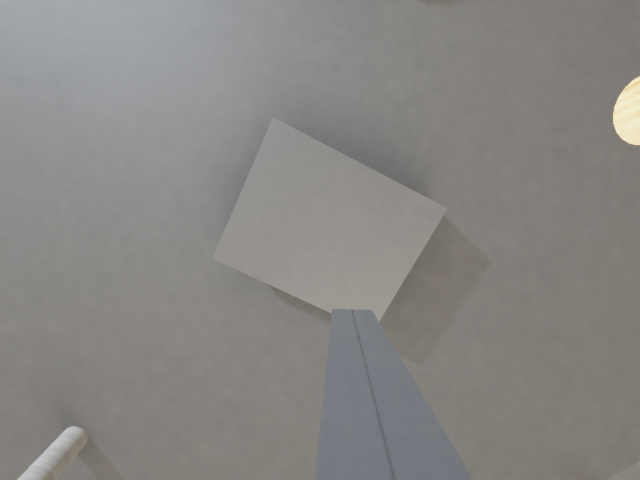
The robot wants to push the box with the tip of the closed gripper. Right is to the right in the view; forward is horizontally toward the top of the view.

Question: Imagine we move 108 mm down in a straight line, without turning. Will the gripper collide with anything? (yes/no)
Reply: yes
